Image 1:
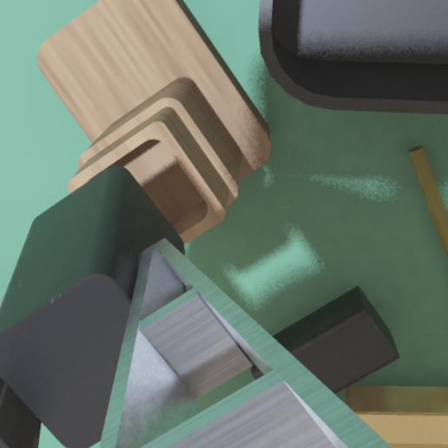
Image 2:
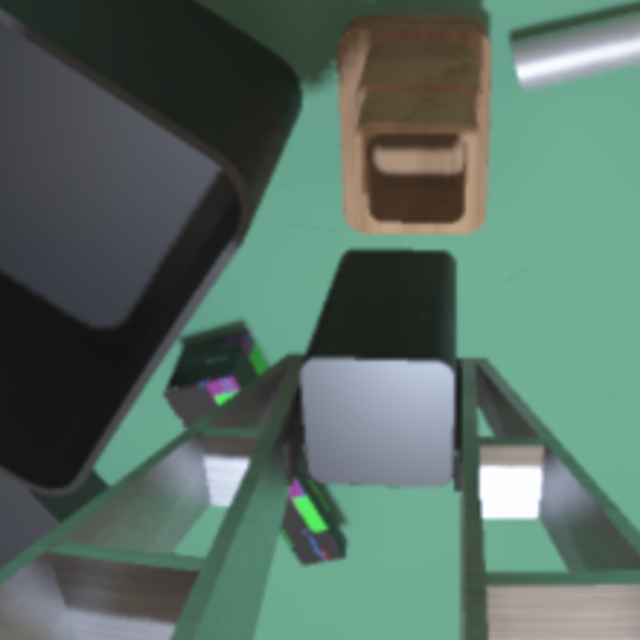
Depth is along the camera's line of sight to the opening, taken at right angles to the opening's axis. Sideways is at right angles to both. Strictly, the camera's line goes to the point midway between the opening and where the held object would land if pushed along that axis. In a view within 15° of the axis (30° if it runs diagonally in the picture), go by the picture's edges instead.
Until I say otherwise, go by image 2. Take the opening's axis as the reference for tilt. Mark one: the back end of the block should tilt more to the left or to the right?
right

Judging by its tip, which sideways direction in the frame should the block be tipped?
Left

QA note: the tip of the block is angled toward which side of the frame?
Right

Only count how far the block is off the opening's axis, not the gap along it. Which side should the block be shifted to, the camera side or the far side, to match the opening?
The camera side, 4.3 mm.

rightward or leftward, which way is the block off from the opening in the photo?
leftward

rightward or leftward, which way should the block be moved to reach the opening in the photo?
rightward

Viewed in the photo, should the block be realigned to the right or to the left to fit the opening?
Right

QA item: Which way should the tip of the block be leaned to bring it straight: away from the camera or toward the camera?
The tip should be leaned 9° toward the camera.

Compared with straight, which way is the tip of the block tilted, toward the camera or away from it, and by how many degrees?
Away from the camera, 9°

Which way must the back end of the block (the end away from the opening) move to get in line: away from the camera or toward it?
Away from the camera
